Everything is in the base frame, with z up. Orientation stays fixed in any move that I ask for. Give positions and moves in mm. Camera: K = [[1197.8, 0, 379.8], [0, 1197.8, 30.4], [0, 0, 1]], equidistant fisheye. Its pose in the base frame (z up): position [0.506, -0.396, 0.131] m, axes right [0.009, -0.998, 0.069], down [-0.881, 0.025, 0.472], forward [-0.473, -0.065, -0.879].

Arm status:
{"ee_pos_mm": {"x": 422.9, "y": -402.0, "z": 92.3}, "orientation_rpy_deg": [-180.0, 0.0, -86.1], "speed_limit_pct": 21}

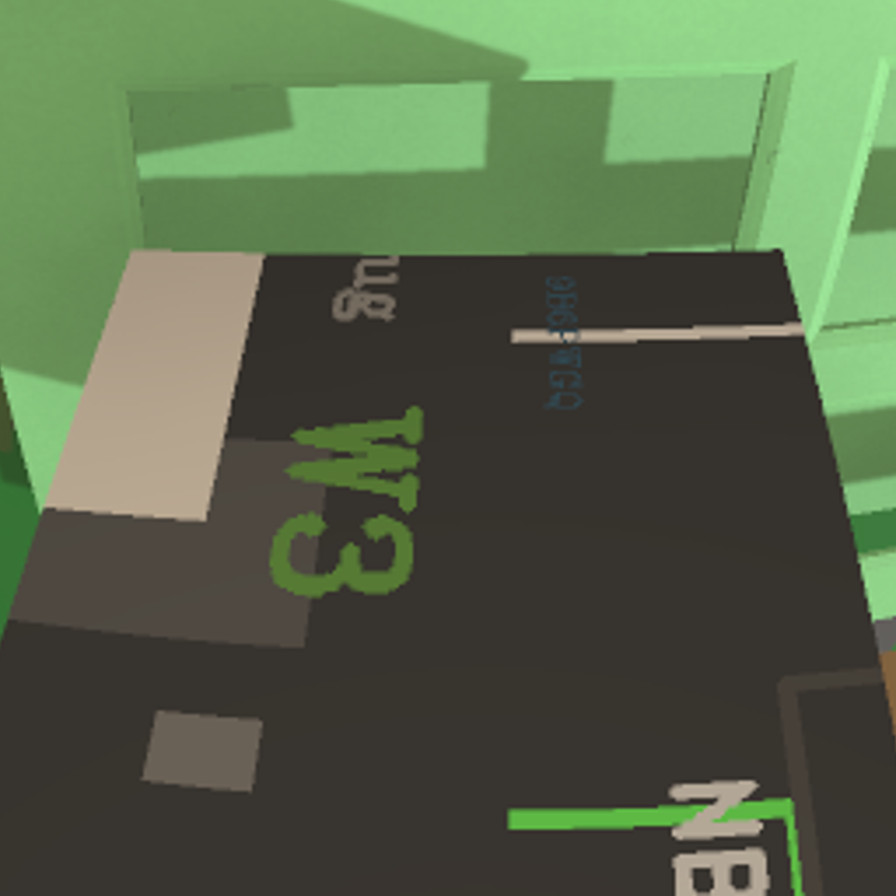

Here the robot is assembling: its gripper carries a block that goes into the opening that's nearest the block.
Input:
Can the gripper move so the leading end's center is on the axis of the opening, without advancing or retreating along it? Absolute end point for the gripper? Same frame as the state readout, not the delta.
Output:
{"x": 429.5, "y": -402.7, "z": 92.3}
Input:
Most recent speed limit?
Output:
21%
